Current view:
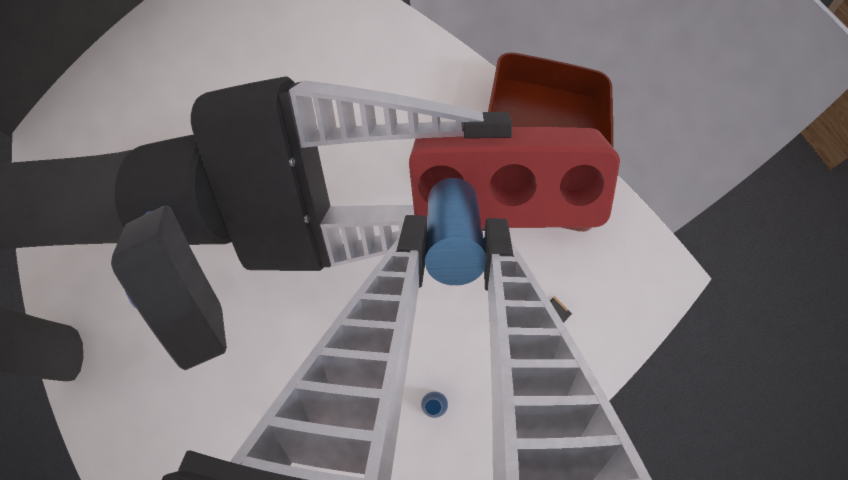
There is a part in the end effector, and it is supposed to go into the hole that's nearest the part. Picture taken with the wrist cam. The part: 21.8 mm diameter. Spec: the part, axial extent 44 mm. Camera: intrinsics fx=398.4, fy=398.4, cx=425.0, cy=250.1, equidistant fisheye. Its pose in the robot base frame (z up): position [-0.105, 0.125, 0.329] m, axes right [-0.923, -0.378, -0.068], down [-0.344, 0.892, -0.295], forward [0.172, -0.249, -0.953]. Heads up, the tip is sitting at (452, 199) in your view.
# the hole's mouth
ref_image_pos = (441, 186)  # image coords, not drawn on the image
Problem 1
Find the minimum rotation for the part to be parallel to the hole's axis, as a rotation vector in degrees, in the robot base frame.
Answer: [0, 2, -2]
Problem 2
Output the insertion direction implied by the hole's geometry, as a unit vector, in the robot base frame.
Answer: [0.26, -0.76, -0.59]
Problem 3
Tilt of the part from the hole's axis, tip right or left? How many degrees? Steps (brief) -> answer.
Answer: Tip at (452, 199)
30 mm back along its center line: (454, 239)
If it were straight, that would be at (450, 238)
The difference has a component of 4.2 px right
At about 2.64 px/mm, that's 4.2 / 2.64 = 1.6 mm
Its tail end leans asin(1.6 / 30) = 3° that way, so its tip points left
Answer: Left, 3°
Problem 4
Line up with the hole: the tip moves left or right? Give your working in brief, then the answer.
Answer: Tip at (452, 199), hole at (441, 186)
Gap along the axis ≈ 11.9 mm
Pushed straight in, it lands at (453, 187)
Its miss has a component of 11.7 px right
Scale that way ≈ 2.15 px/mm
Offset = 11.7 / 2.15 = 5.4 mm
Answer: Left
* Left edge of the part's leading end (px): (428, 198)
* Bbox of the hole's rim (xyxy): [418, 165, 465, 207]
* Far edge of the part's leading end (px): (450, 220)
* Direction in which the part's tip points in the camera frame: [0.03, -0.60, 0.80]
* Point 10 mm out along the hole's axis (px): (440, 197)
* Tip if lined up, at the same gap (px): (440, 199)
